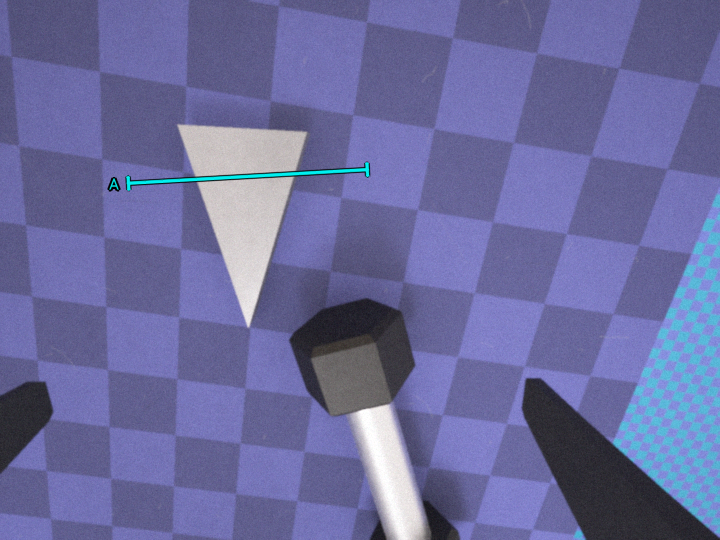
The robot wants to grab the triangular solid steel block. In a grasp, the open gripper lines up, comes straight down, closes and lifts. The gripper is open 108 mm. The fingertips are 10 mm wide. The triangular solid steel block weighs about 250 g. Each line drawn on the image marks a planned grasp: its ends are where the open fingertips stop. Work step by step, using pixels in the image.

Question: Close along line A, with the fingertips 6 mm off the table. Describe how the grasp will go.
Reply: Open fingertips: (128, 183) and (367, 169)
Way in: clear.
The fingers overlap it by 7 mm from their tips.
Width at the pads: 44 mm
Once gripped, the pads press on it about 15° from head-on.
Weight: about 250 g
Center of mass: (248, 199), 11 mm horizontally from the middle of where it's gripped
The pads can hold that.
Answer: It's held firmly, and lifts cleanly.
